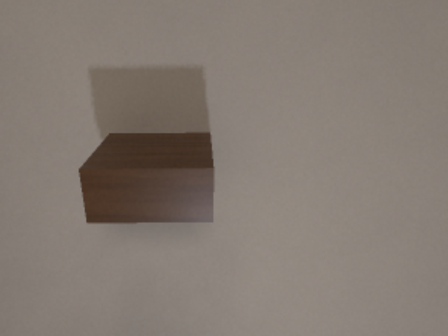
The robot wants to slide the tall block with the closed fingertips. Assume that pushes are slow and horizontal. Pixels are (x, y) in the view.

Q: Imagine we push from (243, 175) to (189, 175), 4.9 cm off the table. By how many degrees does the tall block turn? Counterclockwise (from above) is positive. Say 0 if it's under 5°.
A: 0

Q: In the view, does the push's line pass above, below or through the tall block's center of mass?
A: Through it

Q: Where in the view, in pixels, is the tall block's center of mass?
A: (155, 172)

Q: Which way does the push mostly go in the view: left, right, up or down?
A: left
